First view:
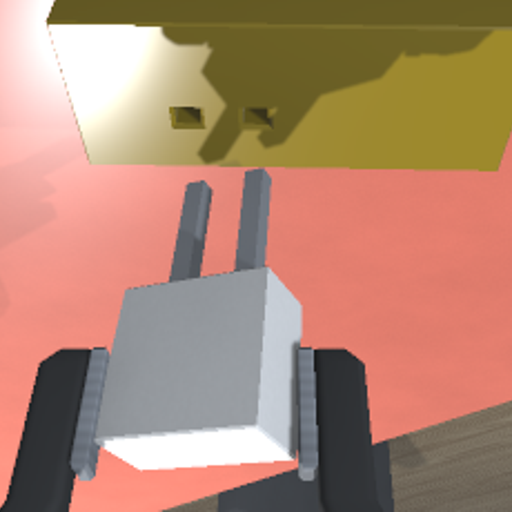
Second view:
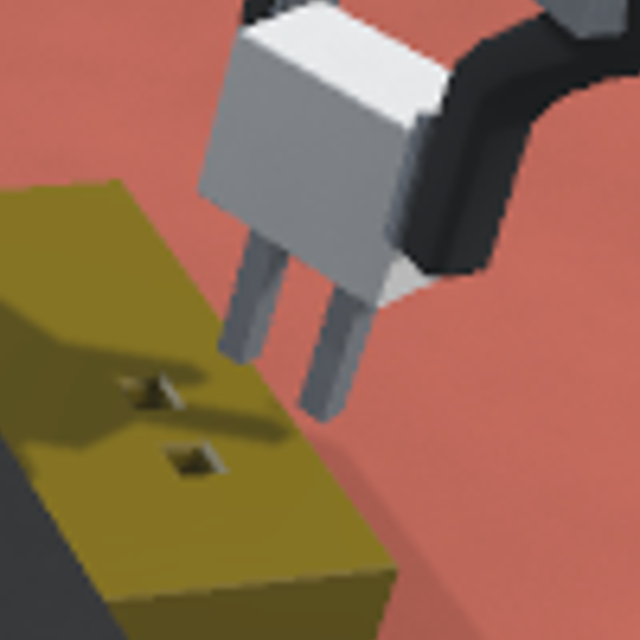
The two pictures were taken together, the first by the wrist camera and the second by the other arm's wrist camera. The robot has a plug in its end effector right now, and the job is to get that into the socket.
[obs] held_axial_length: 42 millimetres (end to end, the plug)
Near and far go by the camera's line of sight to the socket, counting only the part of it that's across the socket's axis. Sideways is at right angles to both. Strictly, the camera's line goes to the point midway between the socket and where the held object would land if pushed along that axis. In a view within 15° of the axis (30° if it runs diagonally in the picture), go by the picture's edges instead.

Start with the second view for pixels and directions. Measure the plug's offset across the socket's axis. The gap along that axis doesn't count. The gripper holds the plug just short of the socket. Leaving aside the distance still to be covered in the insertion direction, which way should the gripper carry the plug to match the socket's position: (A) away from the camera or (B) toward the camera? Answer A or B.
B
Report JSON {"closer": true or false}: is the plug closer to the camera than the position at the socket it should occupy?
{"closer": false}
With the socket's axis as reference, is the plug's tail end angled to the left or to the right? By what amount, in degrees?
Right, 1°
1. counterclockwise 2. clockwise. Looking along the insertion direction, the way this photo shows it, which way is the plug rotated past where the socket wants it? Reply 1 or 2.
1
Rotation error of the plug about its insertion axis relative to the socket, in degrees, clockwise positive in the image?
-24
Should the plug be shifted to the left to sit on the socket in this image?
Yes
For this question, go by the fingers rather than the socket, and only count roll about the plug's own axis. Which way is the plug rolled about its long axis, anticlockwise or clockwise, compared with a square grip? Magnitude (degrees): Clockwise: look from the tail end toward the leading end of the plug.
Anticlockwise, 24°
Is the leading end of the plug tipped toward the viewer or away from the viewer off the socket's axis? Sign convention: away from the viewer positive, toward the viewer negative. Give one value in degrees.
2
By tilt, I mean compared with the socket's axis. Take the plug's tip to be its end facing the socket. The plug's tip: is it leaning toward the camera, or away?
away
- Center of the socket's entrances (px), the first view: [221, 118]
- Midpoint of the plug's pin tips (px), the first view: [228, 181]
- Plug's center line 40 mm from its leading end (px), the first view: [195, 436]
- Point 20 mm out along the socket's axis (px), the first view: [210, 224]
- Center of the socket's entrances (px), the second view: [171, 425]
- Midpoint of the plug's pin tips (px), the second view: [278, 380]
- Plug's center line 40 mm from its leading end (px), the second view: [368, 80]
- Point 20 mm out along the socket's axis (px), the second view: [205, 281]
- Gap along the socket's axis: 4 mm
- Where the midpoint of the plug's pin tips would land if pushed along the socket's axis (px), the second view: [270, 409]
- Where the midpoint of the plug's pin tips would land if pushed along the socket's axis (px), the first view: [230, 161]
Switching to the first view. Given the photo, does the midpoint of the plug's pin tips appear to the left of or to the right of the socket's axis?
Right
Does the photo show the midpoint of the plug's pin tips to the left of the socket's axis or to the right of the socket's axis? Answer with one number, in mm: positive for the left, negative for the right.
-2
